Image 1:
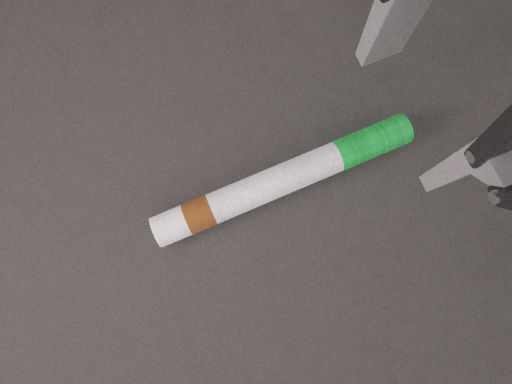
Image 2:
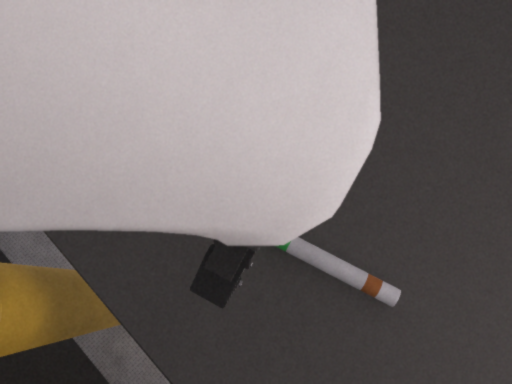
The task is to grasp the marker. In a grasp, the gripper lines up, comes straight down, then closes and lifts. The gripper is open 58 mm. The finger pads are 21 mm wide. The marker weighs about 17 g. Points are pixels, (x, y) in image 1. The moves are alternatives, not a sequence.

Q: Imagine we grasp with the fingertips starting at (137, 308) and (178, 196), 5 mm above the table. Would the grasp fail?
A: Yes

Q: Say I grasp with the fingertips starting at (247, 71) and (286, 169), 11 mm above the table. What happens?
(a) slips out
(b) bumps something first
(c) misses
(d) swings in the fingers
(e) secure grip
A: b

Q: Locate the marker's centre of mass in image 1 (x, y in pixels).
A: (284, 178)

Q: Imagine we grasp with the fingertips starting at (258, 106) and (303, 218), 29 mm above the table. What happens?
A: The fingers miss it, and close on air.

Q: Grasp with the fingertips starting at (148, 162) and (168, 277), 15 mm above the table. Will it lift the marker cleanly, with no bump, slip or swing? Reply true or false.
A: false

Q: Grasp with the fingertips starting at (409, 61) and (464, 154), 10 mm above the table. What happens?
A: The fingers miss it, and close on air.
